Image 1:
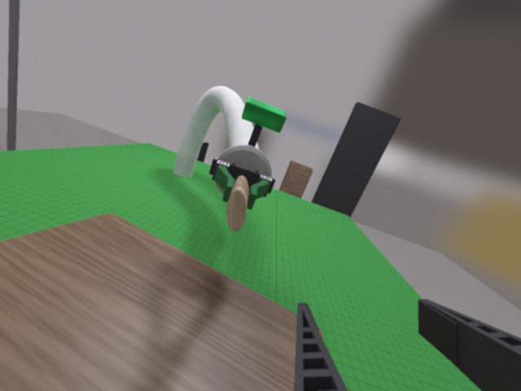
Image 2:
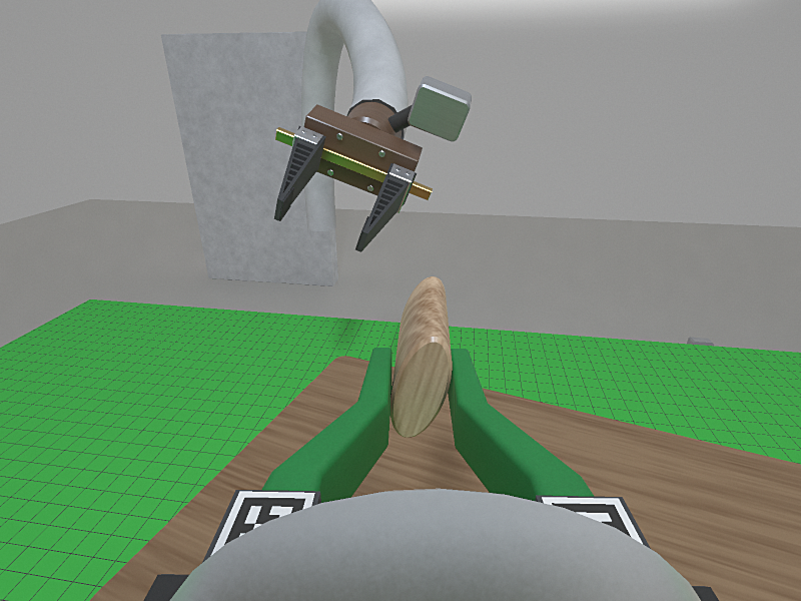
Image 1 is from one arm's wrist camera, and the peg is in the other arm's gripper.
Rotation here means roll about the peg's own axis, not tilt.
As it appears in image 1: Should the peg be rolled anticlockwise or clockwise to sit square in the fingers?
Clockwise
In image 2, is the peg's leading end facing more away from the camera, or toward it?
Away
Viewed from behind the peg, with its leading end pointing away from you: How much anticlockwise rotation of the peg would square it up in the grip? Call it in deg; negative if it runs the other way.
14
